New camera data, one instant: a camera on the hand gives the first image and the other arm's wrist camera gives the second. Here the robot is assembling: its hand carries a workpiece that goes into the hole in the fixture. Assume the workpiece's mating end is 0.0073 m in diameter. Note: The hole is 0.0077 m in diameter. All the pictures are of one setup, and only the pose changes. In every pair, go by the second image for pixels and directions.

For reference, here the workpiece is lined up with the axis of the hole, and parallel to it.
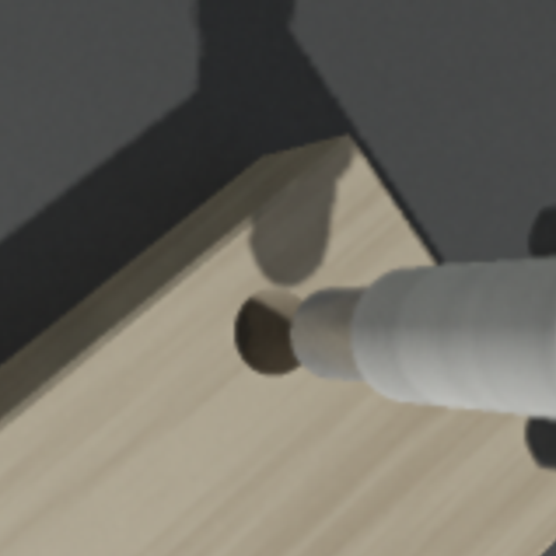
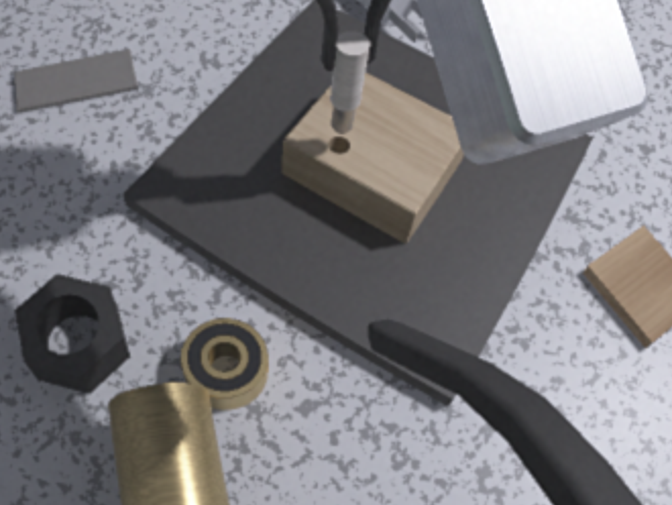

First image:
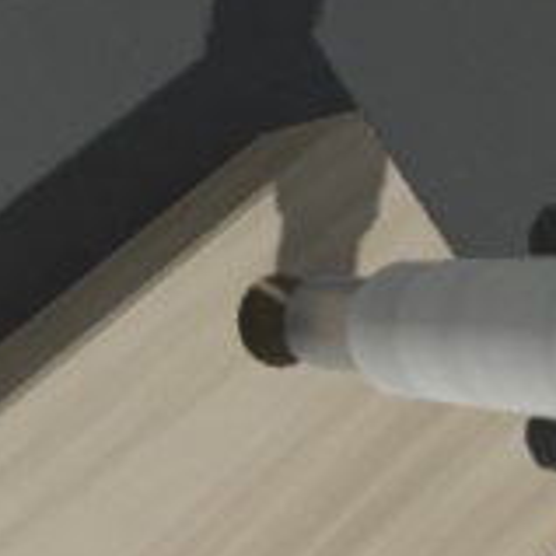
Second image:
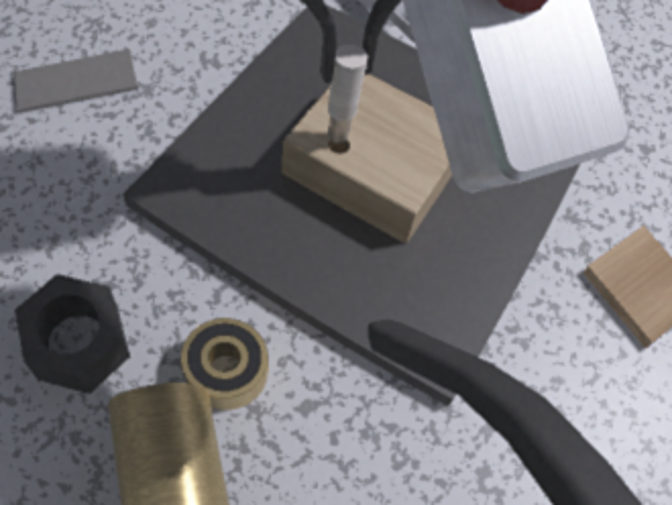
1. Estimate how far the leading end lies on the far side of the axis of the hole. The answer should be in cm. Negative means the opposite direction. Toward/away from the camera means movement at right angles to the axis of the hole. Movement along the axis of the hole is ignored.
0.2
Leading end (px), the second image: (337, 137)
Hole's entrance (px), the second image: (339, 145)
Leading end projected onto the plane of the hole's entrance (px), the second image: (337, 139)
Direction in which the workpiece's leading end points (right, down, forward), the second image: [-0.06, 0.66, 0.75]

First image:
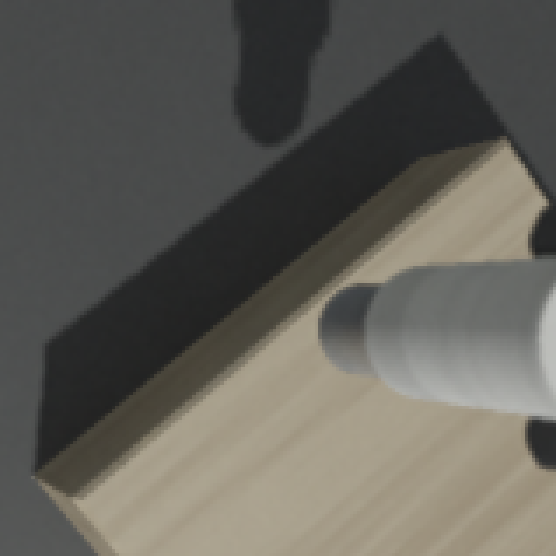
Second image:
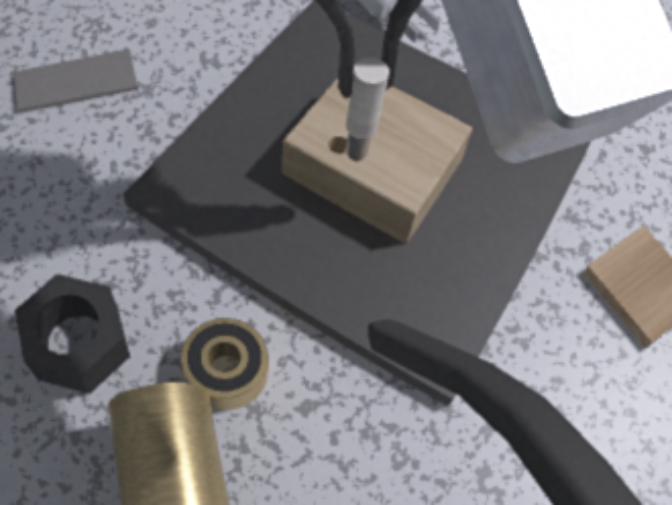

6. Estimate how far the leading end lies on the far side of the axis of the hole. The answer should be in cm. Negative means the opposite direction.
-1.1
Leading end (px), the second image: (356, 154)
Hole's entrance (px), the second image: (339, 145)
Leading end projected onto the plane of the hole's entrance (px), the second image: (352, 173)
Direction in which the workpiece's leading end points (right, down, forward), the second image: [-0.05, 0.66, 0.75]

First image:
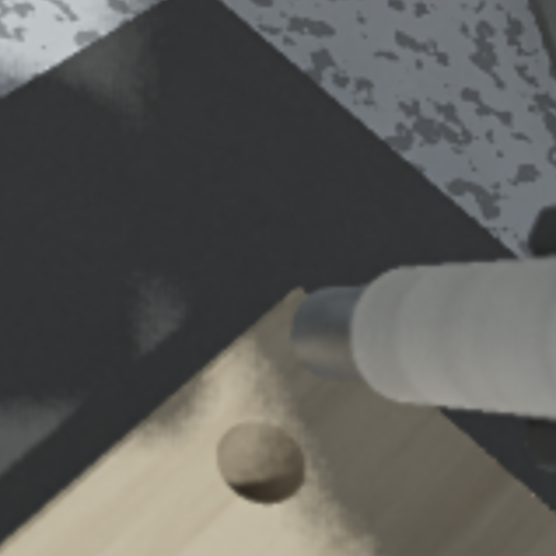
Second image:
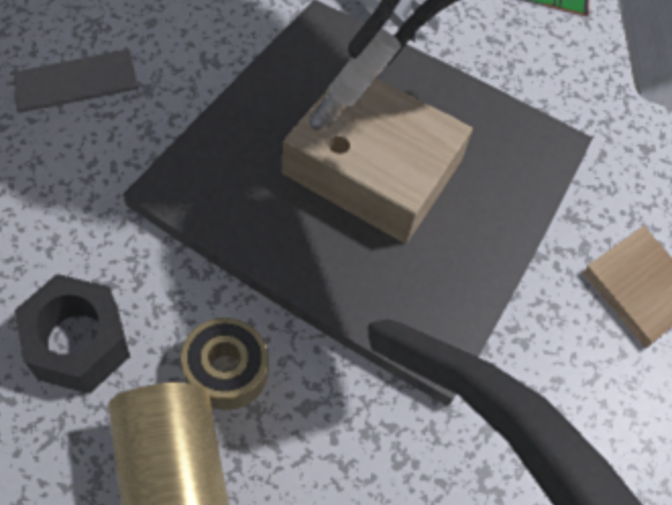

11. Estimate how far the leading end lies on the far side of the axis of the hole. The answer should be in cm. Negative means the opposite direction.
0.1
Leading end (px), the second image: (316, 125)
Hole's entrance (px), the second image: (339, 145)
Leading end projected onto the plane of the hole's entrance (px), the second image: (315, 140)
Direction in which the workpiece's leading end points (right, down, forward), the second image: [-0.53, 0.69, 0.49]
